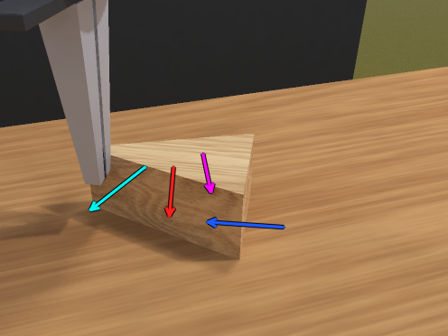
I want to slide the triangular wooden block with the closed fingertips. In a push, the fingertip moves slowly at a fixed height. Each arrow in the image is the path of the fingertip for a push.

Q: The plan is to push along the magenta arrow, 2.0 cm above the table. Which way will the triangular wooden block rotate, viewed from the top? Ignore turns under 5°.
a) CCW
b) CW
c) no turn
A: b
